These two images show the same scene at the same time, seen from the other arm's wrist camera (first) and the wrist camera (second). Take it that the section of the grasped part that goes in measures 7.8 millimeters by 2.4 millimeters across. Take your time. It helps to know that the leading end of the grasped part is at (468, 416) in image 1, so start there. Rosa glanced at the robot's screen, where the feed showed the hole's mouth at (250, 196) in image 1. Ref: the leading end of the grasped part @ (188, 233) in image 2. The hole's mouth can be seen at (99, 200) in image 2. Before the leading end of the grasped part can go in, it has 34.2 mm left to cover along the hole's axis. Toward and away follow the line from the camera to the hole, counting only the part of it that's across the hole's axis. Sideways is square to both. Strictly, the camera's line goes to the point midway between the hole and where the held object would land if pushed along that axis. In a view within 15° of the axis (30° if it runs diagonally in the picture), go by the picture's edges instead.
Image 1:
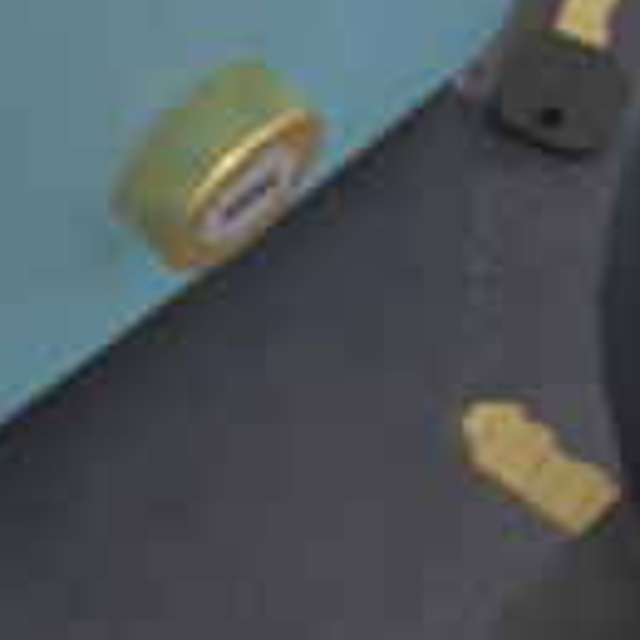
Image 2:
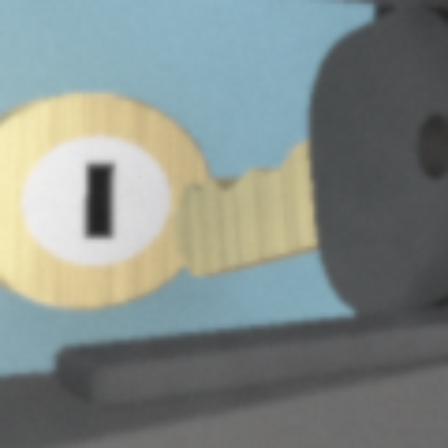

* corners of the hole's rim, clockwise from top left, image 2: (85, 162), (114, 162), (113, 238), (83, 239)
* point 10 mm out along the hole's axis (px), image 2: (127, 203)

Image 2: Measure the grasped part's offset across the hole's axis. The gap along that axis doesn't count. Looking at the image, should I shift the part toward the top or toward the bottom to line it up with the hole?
Shift it toward the top of the image.

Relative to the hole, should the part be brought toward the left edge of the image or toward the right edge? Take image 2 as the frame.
It should be brought toward the right edge.
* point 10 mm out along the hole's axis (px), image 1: (314, 257)
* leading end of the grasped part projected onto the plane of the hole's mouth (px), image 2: (78, 218)

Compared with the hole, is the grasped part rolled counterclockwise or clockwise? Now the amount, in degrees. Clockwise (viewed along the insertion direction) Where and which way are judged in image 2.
1 deg counterclockwise
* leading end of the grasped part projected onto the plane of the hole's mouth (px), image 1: (239, 196)

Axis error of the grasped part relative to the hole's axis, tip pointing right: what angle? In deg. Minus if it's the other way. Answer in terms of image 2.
-5

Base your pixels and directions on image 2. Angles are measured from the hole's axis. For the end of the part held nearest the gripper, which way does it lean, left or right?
right

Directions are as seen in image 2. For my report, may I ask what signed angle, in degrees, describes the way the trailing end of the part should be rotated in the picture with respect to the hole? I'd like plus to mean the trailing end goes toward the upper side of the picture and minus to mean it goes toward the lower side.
-10°
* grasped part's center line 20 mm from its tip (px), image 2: (307, 195)

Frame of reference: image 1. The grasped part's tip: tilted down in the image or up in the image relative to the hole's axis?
down

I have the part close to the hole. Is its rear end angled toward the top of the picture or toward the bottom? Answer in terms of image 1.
Top
